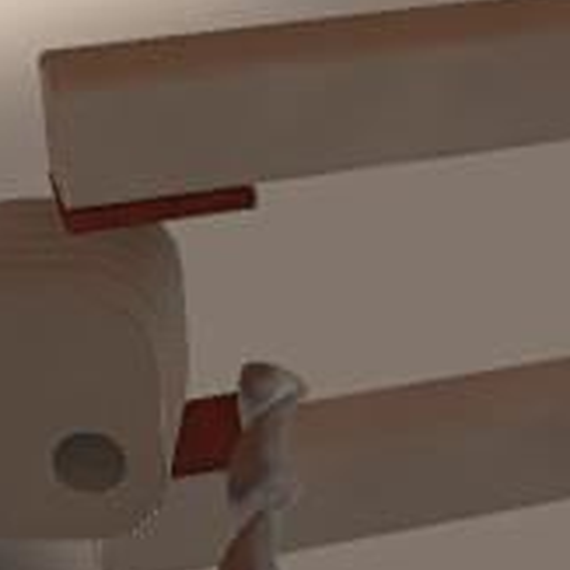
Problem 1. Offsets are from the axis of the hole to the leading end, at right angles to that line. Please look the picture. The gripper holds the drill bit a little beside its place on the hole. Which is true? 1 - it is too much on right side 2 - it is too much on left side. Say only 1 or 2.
1
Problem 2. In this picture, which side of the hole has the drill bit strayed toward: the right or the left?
It has strayed toward the right.
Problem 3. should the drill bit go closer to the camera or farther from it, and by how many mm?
farther from the camera, 17.7 mm
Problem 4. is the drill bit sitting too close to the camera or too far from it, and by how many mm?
too close to the camera, 17.7 mm
